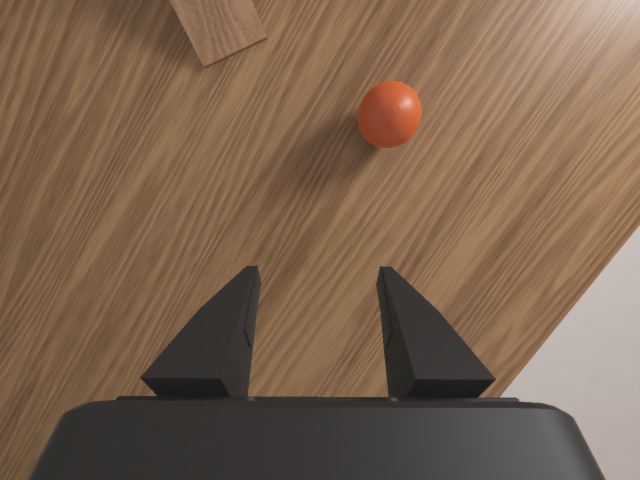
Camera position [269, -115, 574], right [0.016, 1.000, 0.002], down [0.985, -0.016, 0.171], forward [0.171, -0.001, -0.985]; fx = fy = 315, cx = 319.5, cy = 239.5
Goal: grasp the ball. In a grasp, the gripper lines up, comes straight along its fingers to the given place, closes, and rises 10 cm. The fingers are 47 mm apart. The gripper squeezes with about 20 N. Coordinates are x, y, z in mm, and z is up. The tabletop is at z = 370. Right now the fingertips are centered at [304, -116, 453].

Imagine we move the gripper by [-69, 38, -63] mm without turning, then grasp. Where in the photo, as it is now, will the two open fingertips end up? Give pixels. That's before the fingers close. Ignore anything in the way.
[342, 121] and [426, 122]

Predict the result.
It's held firmly, and lifts cleanly.

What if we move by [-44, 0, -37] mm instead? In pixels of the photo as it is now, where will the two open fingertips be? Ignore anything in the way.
[269, 165] and [365, 166]

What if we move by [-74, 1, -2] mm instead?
[253, 74] and [383, 75]
